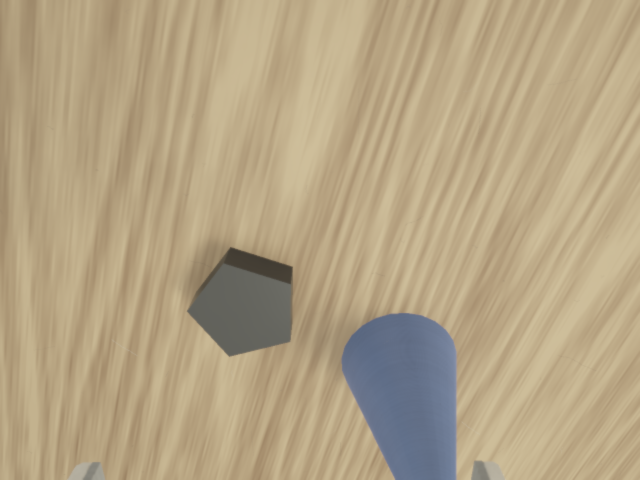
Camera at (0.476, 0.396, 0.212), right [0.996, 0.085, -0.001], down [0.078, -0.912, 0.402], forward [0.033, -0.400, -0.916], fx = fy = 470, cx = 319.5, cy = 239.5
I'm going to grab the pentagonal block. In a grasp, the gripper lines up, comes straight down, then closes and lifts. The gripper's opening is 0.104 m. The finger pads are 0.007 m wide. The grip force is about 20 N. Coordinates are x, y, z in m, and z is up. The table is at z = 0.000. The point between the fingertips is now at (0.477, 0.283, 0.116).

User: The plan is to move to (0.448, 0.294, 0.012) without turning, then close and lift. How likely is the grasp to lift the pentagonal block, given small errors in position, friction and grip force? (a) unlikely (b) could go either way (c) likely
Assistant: a
